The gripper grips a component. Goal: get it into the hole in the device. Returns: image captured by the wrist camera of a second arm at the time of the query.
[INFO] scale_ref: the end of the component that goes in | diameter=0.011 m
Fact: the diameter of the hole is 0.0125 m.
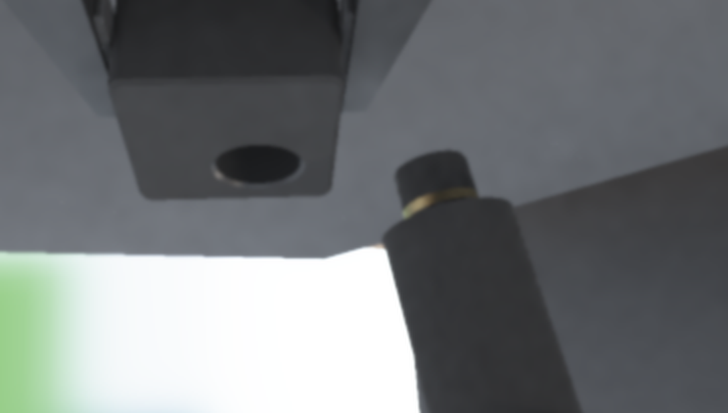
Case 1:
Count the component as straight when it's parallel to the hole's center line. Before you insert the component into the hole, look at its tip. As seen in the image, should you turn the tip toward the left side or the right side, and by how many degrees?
The right side, 9 degrees

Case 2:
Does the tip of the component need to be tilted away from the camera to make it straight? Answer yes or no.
yes

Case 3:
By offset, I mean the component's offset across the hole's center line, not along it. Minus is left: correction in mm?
-25.0 mm

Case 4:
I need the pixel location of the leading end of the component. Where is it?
(429, 166)

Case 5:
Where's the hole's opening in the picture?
(258, 167)

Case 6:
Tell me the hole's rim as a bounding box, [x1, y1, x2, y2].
[215, 146, 300, 186]

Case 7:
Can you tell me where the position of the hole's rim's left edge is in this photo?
(215, 170)

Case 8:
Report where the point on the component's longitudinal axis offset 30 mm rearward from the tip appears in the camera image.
(491, 371)

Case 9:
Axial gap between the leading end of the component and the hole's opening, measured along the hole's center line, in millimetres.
1.1 mm

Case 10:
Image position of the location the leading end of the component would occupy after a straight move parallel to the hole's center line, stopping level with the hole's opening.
(428, 159)
